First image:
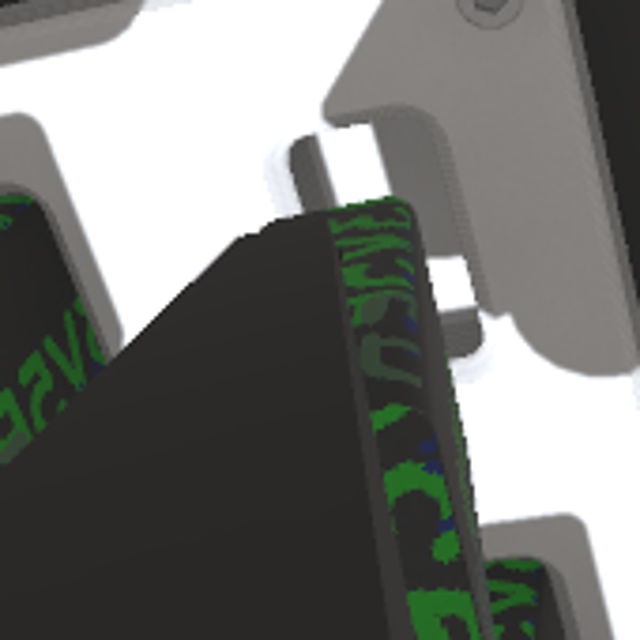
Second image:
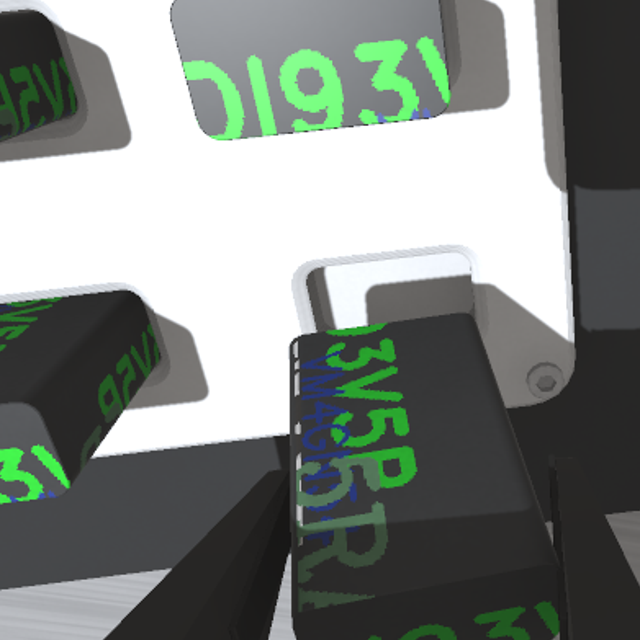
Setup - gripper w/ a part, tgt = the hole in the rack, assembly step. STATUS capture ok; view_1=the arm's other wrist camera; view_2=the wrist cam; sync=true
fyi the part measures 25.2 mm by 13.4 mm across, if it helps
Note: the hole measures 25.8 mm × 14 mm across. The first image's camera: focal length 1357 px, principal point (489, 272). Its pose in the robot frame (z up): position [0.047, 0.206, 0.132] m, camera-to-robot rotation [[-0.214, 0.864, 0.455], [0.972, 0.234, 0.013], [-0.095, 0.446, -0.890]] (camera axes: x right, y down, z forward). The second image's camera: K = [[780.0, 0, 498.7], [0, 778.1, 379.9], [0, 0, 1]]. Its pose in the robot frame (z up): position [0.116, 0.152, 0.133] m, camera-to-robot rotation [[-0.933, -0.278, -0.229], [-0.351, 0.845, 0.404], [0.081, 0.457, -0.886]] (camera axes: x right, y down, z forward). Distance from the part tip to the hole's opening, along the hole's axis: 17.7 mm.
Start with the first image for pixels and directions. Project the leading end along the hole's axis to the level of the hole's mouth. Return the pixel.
(397, 257)
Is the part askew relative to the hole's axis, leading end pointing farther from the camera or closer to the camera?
farther
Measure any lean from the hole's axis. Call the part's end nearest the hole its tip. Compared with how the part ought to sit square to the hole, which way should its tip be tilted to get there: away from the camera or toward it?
Toward it
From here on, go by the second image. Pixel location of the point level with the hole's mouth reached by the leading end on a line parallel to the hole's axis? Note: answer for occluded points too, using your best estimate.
(393, 313)
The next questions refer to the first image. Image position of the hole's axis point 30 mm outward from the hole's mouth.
(319, 433)
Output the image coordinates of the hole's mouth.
(384, 259)
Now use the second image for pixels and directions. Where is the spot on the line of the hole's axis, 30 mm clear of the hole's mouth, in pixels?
(382, 396)
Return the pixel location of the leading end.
(388, 362)
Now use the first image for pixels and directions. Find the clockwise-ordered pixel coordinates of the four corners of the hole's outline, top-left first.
(275, 148), (421, 120), (487, 363), (351, 385)
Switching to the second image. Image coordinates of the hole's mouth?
(392, 306)
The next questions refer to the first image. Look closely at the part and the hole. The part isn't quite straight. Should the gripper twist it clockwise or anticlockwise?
anticlockwise
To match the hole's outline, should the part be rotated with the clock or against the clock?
against
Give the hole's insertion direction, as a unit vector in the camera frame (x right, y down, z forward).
[0.10, -0.45, 0.89]
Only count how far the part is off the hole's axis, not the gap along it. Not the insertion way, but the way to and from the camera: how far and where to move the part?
1 mm farther from the camera
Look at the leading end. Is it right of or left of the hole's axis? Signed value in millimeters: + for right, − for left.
1
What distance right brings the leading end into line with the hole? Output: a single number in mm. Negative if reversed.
-1
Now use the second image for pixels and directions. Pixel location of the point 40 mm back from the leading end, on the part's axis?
(429, 600)
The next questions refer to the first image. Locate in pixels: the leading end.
(364, 350)
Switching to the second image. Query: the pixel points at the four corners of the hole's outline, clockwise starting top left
(301, 273), (468, 254), (478, 337), (319, 355)
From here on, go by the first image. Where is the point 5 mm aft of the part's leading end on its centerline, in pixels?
(363, 372)
